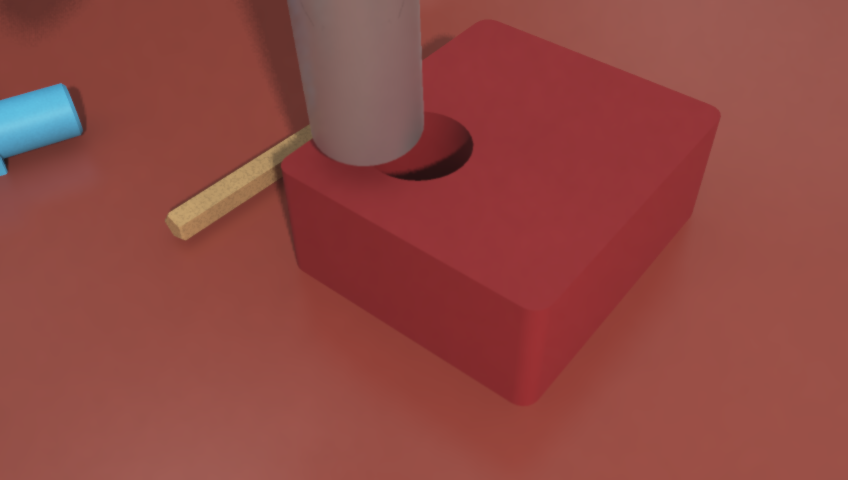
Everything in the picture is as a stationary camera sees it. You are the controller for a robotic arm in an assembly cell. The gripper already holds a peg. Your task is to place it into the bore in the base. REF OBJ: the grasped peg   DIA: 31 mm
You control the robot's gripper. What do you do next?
Tilt the peg's top 7 degrees away from the camera, pivoting on its tip. Shift the peg 13.9 mm right and 1.8 mm away from the camera. Then guide it straight in.
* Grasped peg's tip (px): (367, 124)
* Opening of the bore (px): (418, 144)
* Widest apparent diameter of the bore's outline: 110 px
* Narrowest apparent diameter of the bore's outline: 69 px
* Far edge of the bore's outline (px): (415, 111)
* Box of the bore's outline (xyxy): [363, 111, 473, 180]
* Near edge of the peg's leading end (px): (368, 165)
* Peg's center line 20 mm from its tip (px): (361, 68)
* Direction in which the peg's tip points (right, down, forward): [0.03, 0.61, 0.79]
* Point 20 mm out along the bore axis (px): (417, 85)
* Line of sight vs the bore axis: 51 degrees
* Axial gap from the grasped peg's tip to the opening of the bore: 9.2 mm
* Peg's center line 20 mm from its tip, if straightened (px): (363, 62)
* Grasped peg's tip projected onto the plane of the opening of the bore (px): (369, 150)
